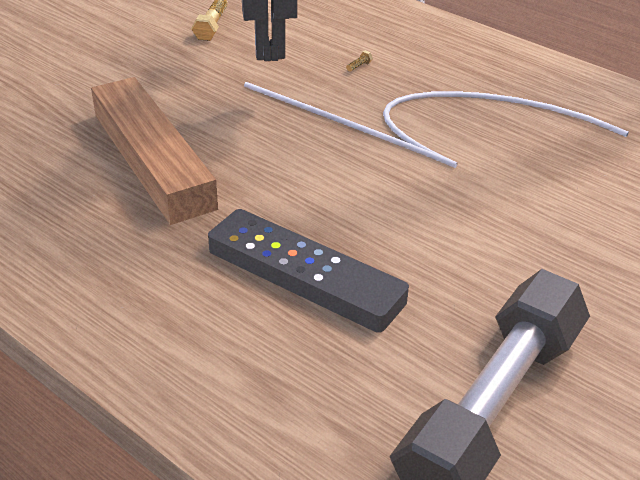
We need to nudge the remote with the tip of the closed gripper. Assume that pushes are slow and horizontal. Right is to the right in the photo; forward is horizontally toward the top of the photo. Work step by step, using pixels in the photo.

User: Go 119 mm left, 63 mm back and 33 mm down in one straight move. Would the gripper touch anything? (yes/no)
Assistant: Path of the gripper's tip: [270, 57] to [140, 120]
Height above the table: 48 mm to 15 mm
After 109 mm, a finger hits the bar at [153, 101].
Answer: yes
